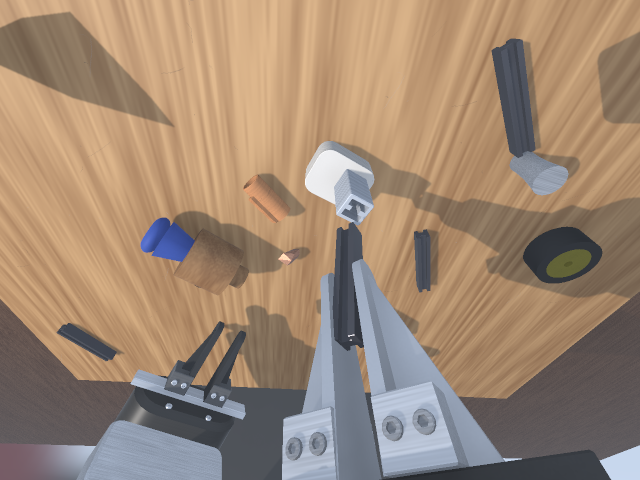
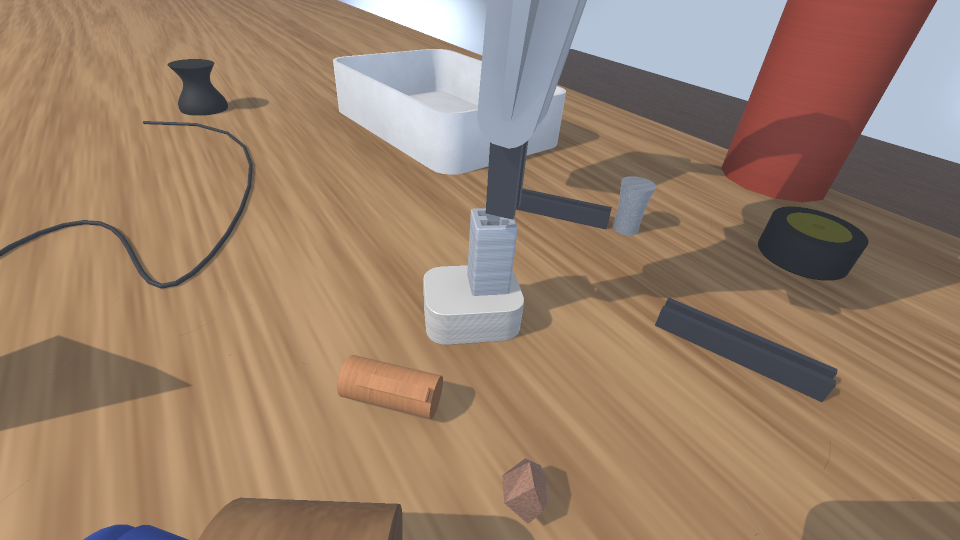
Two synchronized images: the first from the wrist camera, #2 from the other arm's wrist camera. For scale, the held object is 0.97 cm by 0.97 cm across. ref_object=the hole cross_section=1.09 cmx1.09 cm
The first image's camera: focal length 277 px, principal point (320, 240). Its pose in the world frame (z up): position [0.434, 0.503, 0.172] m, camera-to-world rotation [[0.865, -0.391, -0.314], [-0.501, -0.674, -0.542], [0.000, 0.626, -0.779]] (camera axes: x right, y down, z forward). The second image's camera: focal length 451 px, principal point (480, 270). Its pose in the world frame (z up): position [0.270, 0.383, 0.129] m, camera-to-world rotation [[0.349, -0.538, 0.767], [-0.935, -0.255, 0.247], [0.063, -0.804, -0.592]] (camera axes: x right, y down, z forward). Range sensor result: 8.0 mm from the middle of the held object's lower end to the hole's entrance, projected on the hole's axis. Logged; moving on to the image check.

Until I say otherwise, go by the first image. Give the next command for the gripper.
Tilt the held object's back end 5° right and 3° towards the camera, pivoting on its tip. Turn it 27° counterclockwise, as seen from its back end. Shift the held object 0.0047 m right and 0.0068 m towards the camera. Then push it straight in.
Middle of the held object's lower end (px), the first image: (349, 231)
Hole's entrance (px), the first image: (355, 210)
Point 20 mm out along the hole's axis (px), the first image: (359, 233)
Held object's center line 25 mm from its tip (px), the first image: (349, 266)
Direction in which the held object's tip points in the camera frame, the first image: [0.08, -0.68, 0.73]
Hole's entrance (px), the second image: (493, 217)
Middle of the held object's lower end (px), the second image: (503, 209)
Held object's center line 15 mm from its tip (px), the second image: (506, 170)
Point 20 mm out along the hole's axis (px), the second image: (498, 166)
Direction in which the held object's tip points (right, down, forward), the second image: [-0.04, 0.74, 0.67]
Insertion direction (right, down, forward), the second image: [-0.06, 0.80, 0.59]
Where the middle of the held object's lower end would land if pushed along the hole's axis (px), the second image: (501, 229)
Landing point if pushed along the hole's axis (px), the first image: (348, 222)
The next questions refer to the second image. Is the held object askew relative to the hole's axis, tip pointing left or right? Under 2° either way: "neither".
neither
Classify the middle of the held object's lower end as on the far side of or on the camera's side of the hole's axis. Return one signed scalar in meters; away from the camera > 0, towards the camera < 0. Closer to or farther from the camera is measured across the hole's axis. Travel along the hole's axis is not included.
-0.0077
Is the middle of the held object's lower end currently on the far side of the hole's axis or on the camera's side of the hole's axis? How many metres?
0.0077 m to the camera's side
